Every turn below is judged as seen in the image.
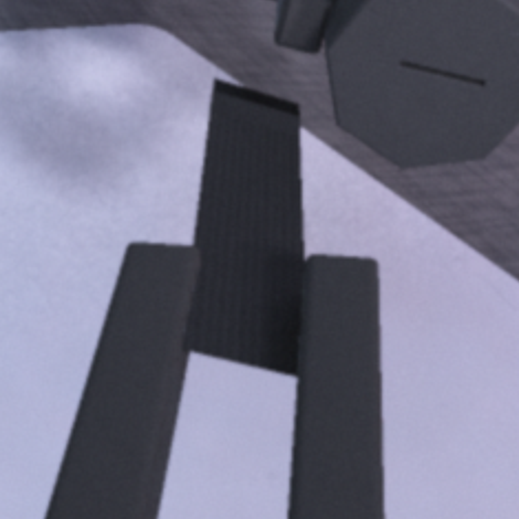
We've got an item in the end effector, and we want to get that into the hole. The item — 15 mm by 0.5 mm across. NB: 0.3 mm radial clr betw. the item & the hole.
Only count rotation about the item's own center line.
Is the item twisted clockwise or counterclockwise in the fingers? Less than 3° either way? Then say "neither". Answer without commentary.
clockwise
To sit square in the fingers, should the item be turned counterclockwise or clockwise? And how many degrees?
counterclockwise, 18°
